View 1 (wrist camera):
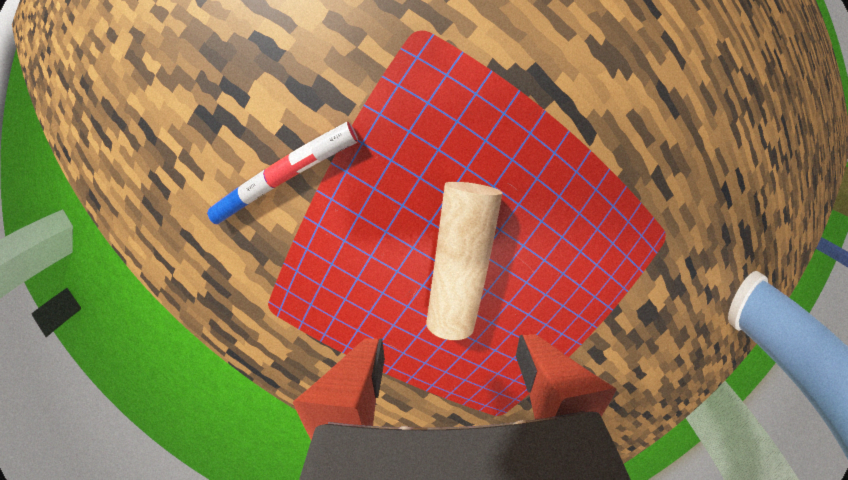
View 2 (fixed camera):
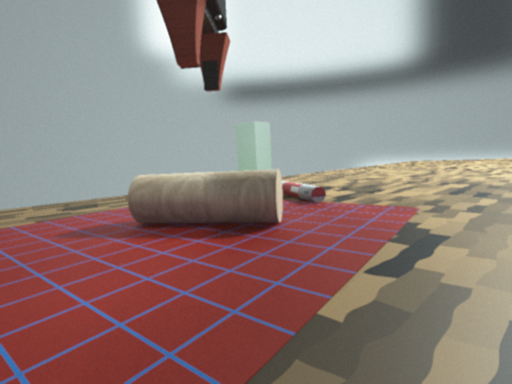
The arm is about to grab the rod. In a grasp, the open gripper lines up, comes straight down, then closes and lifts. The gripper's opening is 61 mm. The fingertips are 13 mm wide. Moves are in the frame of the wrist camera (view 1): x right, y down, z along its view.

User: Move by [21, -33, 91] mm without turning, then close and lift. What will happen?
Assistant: It's held firmly, and lifts cleanly.
